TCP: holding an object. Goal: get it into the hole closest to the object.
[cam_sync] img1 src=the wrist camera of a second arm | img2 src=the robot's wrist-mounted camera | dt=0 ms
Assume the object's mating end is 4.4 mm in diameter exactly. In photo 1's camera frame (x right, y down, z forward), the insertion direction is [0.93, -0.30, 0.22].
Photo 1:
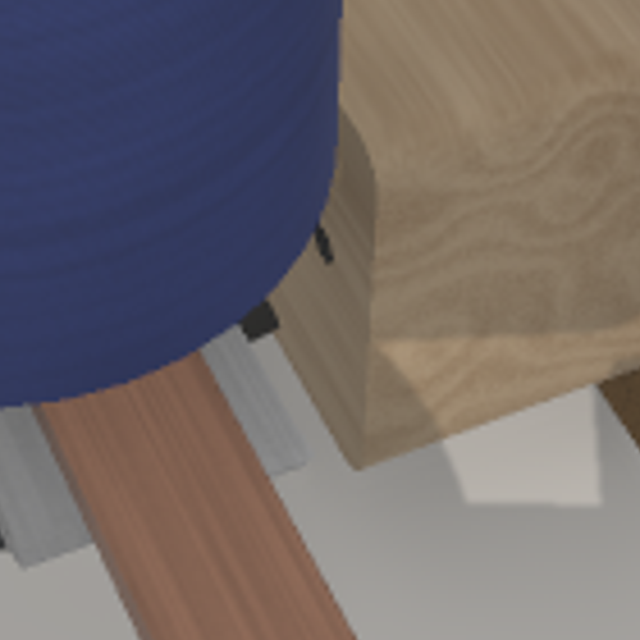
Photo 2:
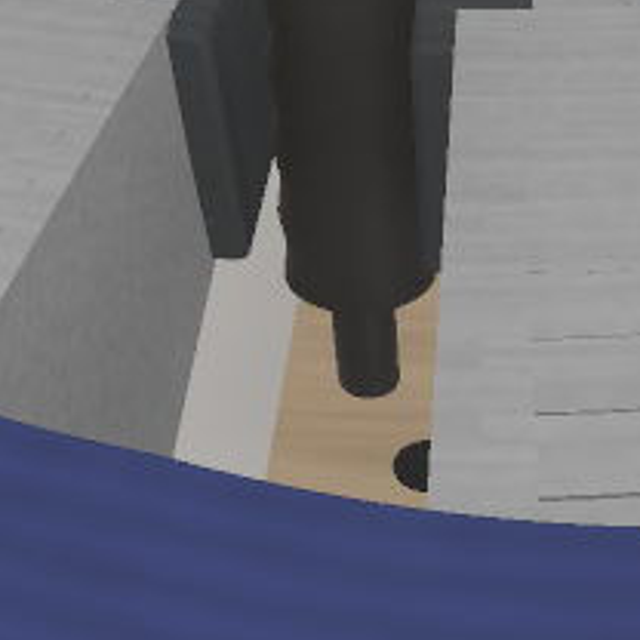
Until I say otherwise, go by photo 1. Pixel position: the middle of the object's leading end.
(271, 309)

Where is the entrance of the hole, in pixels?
(322, 243)

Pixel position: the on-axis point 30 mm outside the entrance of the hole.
(69, 330)

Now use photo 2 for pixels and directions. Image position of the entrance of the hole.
(426, 466)

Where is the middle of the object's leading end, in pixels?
(369, 380)

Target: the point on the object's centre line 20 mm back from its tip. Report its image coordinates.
(352, 162)

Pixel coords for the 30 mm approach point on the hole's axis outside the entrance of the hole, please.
(408, 223)

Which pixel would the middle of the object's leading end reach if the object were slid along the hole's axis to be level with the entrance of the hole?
(376, 432)

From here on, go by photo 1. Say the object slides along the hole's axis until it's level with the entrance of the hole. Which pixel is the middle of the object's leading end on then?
(337, 286)

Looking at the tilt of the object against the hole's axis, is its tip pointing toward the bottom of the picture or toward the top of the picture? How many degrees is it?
Hard to tell from this view: probably between 17° up and 11° down. I'd look again from closer, or from another side.

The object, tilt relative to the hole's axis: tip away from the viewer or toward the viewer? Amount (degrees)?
Unclear from this view: probably between 15° toward and 14° away. A closer look or another angle would help.

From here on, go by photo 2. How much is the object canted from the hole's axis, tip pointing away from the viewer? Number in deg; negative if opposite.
-13

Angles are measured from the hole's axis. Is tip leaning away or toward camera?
toward

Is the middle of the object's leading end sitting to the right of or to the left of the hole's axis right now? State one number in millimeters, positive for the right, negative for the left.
-3

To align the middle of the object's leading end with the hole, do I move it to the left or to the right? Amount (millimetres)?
3 mm right
